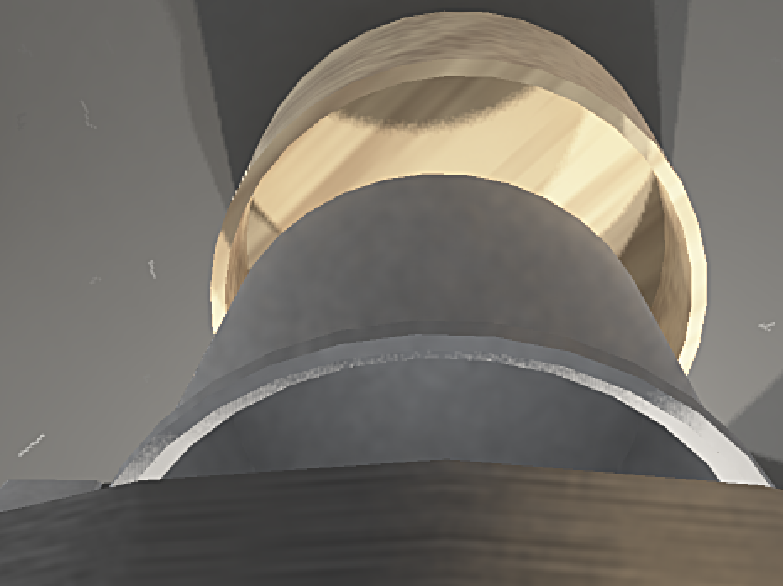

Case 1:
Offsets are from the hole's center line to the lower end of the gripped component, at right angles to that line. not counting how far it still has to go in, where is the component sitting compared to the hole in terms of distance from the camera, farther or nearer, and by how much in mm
farther, 1.8 mm
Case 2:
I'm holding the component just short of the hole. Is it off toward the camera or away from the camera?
It's off away from the camera.
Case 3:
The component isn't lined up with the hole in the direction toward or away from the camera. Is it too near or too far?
Too far
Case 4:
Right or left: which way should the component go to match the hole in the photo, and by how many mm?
Right, 2.2 mm
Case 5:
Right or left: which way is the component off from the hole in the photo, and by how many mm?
Left, 2.2 mm
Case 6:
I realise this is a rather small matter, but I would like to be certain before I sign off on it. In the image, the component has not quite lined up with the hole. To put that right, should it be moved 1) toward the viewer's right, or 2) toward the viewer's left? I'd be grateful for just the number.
1
